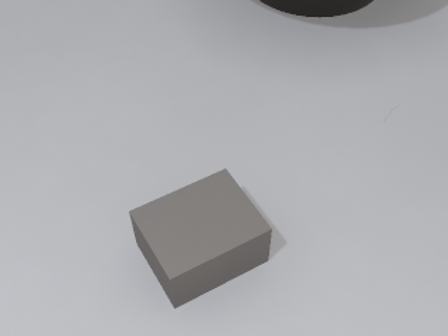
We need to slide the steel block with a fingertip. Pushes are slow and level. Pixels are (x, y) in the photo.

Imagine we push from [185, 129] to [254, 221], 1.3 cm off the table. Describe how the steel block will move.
It slides, and turns clockwise by about 55° (seen from above).

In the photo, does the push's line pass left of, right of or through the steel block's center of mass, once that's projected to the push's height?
Right of it

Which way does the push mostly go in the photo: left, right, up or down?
down
